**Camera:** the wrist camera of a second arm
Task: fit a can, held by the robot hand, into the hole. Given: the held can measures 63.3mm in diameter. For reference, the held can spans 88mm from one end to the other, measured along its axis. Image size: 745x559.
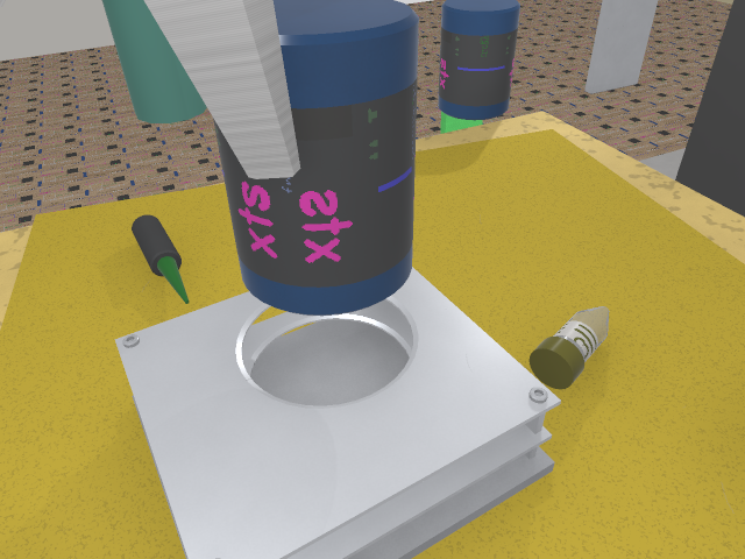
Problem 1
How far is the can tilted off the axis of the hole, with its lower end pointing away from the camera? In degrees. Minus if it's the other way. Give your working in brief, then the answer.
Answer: If it were straight, the can would be seen about 54° from end-on
It's seen about 56° from end-on
Its top leans 56 - 54 = 2° away from the camera, so its lower end points toward the camera
So: -2

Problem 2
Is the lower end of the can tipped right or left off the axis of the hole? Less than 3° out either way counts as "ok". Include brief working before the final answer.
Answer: Lower end at [327, 266]
50 mm back along its center line: [318, 138]
If it were straight, that would be at [315, 140]
The difference has a component of 2.9 px right
At about 3.11 px/mm, that's 2.9 / 3.11 = 0.9 mm
Its top leans asin(0.9 / 50) = 1° that way, so its lower end points left
So: ok

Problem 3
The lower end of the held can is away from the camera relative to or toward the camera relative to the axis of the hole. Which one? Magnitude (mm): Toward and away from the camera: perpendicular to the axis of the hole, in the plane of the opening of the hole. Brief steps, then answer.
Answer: Lower end at [327, 266], hole at [327, 337]
Gap along the axis ≈ 29.9 mm
Pushed straight in, it lands at [333, 325]
Its miss has a component of 10.5 px away from the camera
Scale that way ≈ 1.69 px/mm
Offset = 10.5 / 1.69 = 6.2 mm
So: Away, 6.2 mm
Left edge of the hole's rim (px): [241, 346]
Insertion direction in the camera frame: [0.03, 0.79, 0.61]
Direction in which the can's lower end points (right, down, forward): [0.02, 0.82, 0.57]
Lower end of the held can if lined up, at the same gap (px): [321, 277]
